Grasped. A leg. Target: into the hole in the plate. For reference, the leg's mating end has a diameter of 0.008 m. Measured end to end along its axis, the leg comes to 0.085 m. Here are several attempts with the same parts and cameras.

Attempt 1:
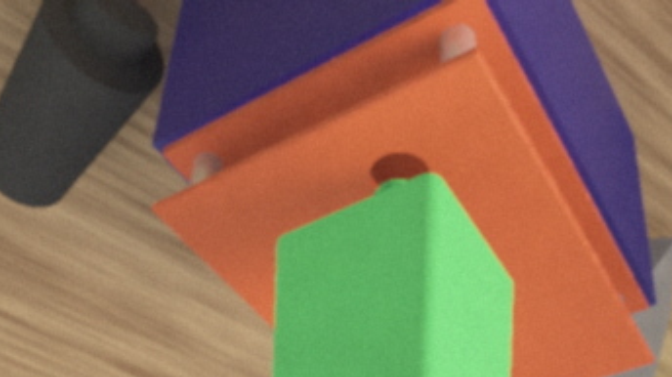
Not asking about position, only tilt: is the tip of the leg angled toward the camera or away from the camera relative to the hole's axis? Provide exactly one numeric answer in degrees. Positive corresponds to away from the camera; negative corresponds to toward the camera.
0

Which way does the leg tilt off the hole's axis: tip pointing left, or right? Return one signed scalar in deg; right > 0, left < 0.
0
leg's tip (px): [398, 197]
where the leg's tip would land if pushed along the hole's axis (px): [399, 176]

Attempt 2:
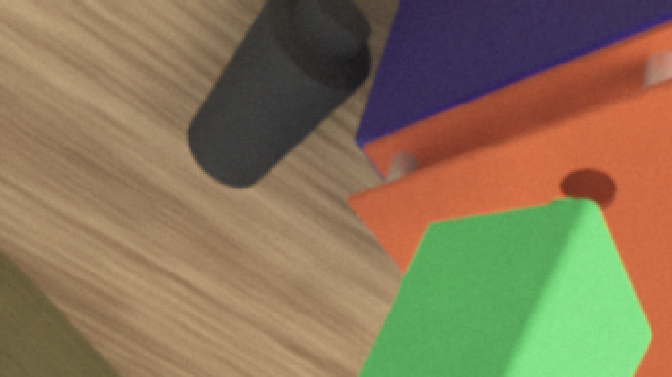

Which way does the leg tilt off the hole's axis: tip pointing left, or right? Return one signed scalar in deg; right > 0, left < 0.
12
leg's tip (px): [569, 217]
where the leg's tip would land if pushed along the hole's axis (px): [580, 151]

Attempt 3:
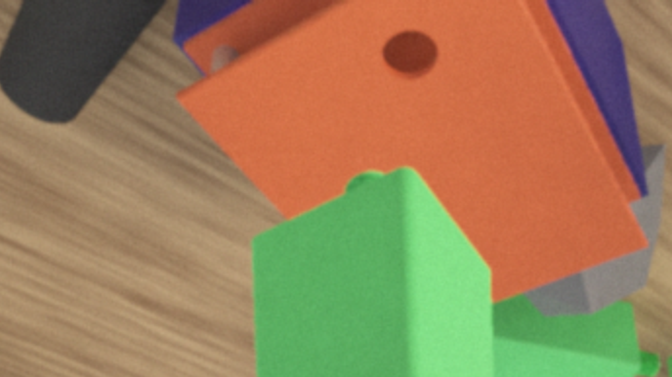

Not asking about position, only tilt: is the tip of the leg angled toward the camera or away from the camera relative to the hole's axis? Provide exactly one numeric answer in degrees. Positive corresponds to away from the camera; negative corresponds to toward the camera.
-1

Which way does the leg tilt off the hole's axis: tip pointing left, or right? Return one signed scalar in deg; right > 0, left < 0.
-2
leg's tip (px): [370, 189]
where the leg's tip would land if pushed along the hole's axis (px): [372, 56]

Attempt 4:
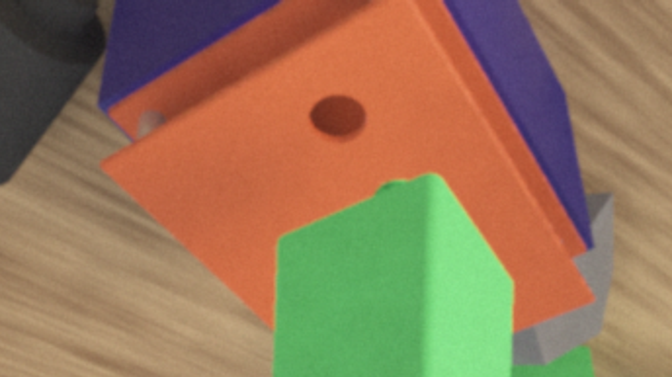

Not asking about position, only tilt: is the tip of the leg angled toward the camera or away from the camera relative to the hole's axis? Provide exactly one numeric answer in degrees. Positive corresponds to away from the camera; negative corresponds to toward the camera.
-1

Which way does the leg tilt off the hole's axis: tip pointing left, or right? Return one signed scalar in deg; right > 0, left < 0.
4
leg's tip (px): [398, 197]
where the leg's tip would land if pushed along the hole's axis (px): [394, 122]

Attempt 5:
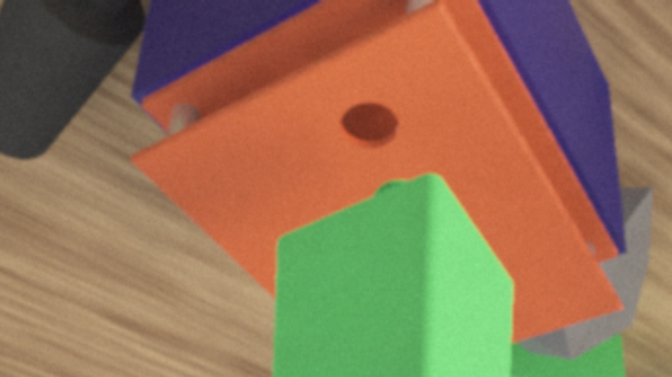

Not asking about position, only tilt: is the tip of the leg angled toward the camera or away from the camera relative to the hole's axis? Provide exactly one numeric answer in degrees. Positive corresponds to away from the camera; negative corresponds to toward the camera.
2

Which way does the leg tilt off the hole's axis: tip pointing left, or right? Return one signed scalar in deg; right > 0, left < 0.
0
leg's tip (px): [398, 197]
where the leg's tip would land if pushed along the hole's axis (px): [401, 126]

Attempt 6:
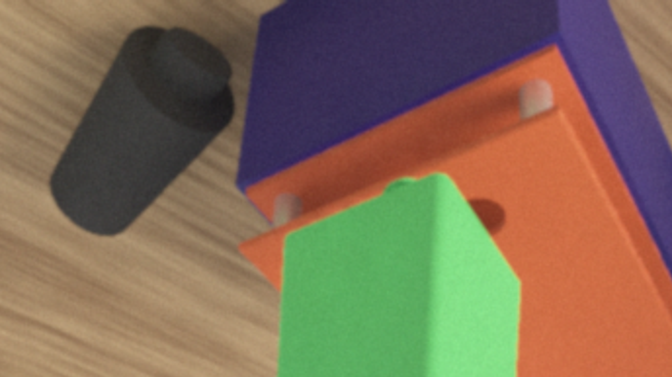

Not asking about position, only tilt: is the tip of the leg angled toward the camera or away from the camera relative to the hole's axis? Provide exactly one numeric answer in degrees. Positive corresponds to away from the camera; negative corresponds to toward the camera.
0

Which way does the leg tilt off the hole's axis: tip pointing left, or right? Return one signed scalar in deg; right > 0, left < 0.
1
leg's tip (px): [407, 196]
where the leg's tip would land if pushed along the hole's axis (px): [408, 165]

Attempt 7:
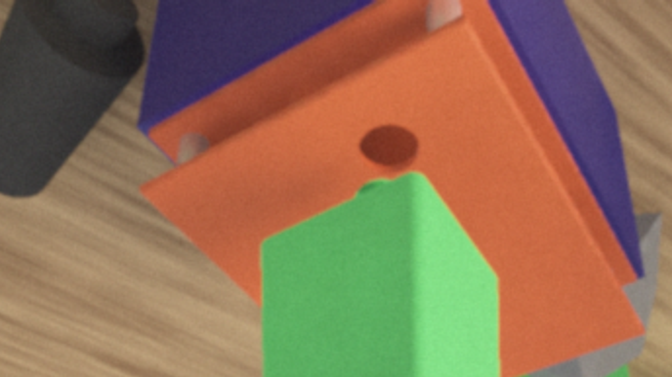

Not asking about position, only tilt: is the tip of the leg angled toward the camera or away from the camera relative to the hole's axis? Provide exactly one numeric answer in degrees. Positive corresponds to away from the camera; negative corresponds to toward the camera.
0

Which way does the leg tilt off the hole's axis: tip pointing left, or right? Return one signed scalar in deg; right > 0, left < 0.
0
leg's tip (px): [380, 197]
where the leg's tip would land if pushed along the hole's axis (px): [380, 161]

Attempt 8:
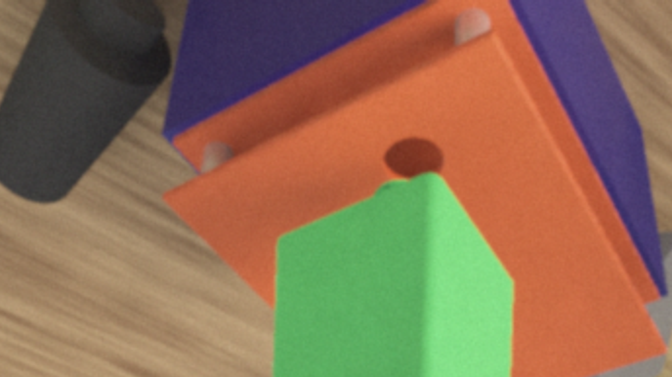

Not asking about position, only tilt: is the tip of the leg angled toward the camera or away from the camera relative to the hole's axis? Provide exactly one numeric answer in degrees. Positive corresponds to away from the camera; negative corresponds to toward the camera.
-1

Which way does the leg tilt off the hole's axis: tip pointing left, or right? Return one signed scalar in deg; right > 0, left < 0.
0
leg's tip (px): [398, 197]
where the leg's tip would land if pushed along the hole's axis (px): [399, 171]
